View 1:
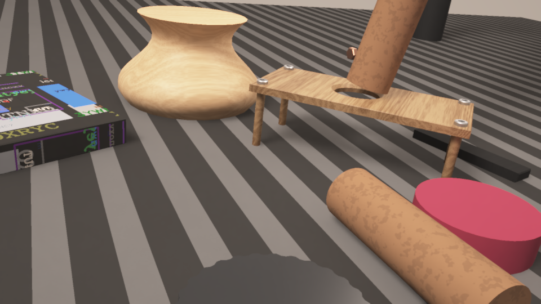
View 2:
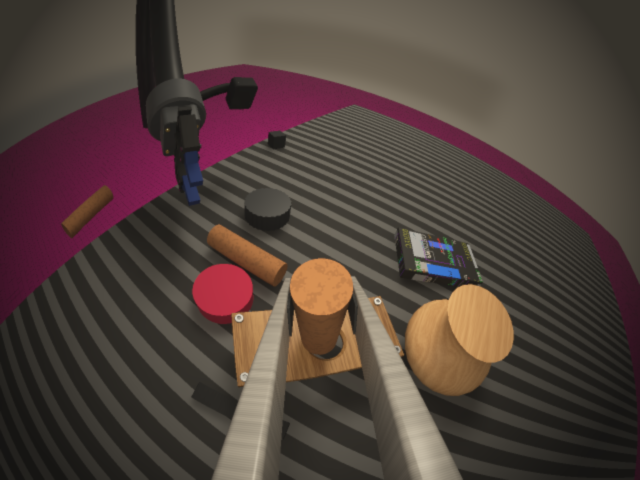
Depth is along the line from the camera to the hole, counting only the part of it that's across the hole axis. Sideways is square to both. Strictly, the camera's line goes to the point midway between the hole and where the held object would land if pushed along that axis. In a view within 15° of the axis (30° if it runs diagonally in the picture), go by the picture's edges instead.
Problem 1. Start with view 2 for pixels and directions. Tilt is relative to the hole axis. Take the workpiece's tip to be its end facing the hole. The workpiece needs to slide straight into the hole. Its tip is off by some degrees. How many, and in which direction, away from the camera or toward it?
11 degrees, away from the camera.
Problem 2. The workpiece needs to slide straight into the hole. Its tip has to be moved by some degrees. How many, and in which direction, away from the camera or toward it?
11 degrees, toward the camera.
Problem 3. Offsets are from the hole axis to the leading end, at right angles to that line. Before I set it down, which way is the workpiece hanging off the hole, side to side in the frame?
Left
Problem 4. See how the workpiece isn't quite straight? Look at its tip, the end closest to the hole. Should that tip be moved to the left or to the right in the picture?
Left
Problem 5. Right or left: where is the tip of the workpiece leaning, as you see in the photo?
right
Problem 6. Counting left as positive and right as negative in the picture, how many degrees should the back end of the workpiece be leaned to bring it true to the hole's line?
-5°
